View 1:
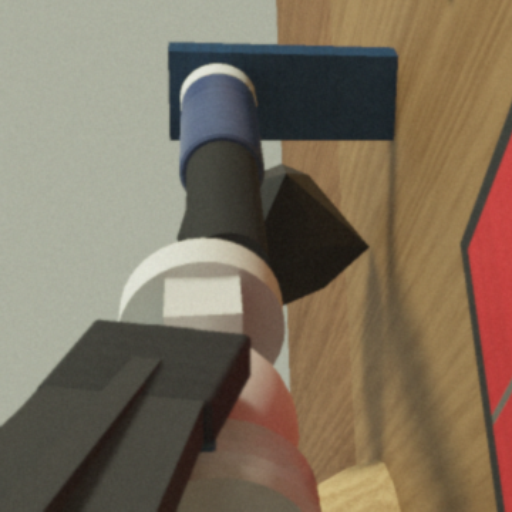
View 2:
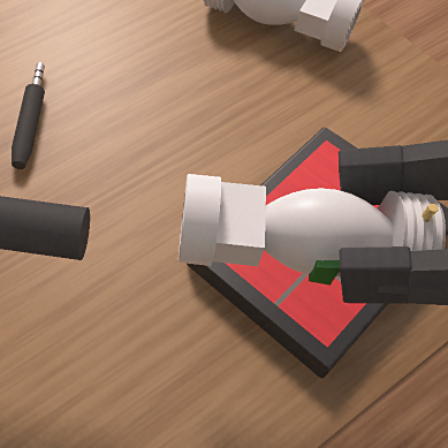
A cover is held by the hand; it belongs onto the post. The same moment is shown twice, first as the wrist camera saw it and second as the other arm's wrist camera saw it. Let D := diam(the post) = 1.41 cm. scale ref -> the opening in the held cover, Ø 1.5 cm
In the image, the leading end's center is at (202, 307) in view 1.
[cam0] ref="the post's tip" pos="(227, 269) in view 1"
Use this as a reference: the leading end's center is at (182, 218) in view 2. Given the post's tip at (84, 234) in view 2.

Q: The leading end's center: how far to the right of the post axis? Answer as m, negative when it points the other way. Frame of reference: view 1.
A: -0.0040
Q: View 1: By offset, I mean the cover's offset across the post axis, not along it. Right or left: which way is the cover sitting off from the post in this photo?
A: left
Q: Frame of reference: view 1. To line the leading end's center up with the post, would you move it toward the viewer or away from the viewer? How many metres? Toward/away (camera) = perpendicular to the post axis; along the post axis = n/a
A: Away, 0.0064 m
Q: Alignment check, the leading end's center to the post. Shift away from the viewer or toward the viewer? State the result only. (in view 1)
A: Away
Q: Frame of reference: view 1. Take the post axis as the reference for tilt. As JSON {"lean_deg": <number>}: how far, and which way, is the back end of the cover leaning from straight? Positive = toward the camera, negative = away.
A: {"lean_deg": 2}
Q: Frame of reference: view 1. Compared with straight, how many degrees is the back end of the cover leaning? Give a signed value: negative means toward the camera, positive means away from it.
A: -2°
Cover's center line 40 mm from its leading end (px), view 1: (205, 456)
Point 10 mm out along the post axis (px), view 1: (229, 296)
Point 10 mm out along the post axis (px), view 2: (122, 239)
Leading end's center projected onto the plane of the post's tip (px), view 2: (88, 205)
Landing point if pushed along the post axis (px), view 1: (202, 237)
